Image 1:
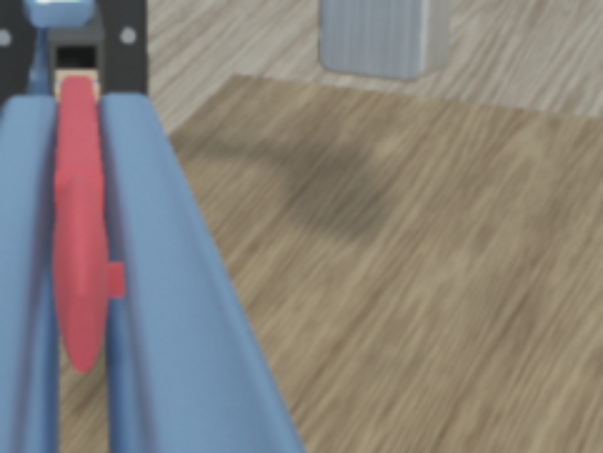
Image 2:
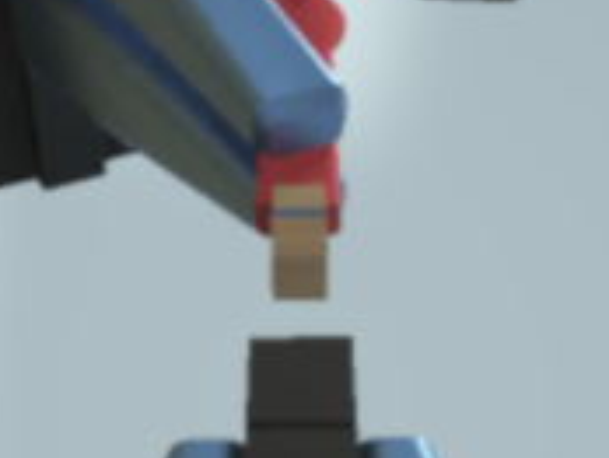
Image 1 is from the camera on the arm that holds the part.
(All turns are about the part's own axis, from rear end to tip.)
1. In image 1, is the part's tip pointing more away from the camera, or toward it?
Away
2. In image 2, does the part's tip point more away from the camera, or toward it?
Toward
